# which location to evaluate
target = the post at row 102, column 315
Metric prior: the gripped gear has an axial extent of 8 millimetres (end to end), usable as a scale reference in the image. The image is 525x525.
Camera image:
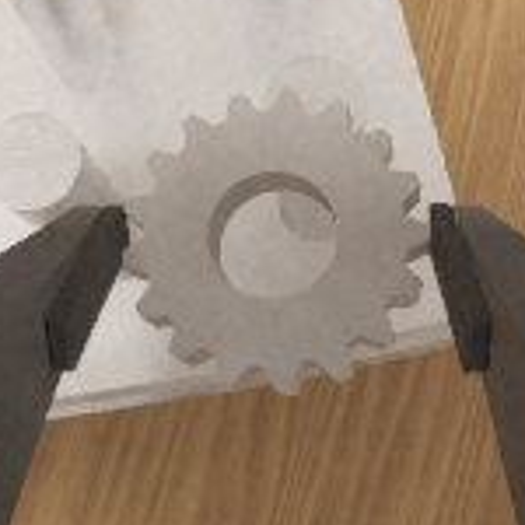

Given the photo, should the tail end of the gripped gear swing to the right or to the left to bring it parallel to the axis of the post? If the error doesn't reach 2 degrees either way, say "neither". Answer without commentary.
Right

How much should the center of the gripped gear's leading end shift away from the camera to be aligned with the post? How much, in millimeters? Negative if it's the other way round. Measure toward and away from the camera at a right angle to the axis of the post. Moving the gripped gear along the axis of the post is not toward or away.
+19.5

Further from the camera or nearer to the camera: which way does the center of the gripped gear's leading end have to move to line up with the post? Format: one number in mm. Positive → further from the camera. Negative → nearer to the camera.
+19.5

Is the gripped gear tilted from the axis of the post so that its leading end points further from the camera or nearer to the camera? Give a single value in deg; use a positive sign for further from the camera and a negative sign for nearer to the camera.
-2

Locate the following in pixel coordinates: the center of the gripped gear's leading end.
[280, 249]

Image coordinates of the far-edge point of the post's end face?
[311, 54]

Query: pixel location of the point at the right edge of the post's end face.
[367, 98]

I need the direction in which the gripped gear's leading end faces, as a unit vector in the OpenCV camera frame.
[0.08, 0.43, 0.90]

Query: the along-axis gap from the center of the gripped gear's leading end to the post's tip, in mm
3.9 mm

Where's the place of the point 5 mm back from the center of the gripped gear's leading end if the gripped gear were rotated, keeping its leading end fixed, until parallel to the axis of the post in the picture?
[279, 240]

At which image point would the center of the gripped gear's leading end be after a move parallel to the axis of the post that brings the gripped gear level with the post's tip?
[281, 255]
